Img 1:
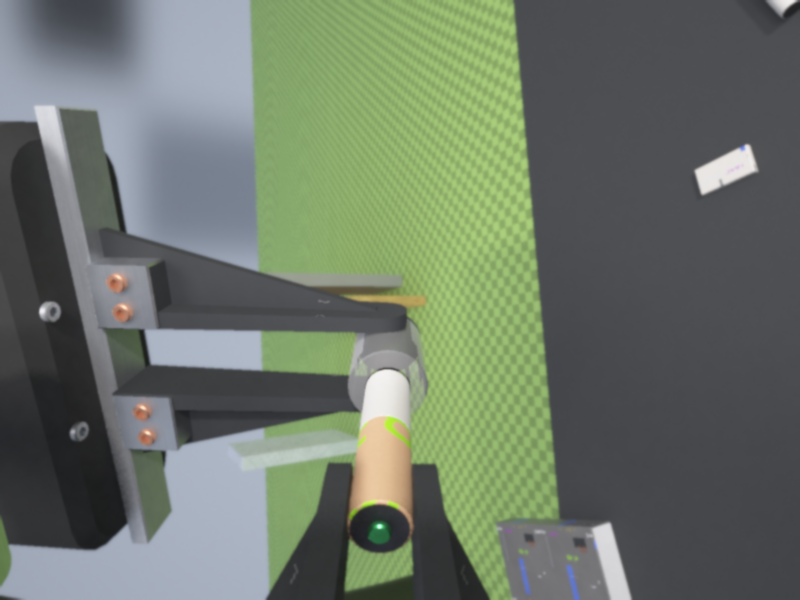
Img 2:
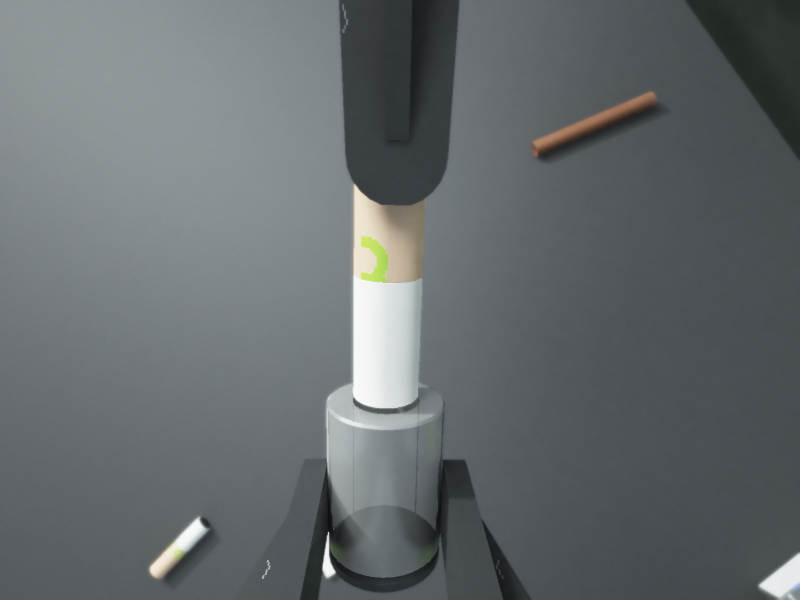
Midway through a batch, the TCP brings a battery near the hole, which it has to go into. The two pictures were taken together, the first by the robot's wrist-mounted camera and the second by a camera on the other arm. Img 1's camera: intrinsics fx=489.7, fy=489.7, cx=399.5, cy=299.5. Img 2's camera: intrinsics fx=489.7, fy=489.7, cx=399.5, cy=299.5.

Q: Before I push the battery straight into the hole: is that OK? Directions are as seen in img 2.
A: Yes. It's lined up and straight, so slide it straight in.

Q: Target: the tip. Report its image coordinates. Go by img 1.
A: (387, 388)

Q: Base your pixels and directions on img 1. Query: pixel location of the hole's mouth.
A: (388, 387)

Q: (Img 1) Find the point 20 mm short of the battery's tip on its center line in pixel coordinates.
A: (385, 438)

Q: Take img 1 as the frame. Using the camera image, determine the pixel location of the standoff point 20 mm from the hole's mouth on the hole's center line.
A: (387, 435)

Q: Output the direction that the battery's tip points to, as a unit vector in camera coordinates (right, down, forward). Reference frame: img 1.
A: [0.01, -0.32, 0.95]

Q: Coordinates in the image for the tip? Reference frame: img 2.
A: (385, 395)

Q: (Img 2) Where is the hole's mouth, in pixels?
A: (386, 399)

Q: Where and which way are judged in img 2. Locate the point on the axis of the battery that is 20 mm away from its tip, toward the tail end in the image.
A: (388, 275)

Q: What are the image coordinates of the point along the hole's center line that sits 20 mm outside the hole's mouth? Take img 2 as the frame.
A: (387, 279)

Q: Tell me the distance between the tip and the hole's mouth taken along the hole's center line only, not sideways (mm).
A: 0.7

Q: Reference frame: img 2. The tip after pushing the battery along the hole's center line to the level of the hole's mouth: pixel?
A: (385, 399)

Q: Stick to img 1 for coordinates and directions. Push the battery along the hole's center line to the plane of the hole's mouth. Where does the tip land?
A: (387, 387)
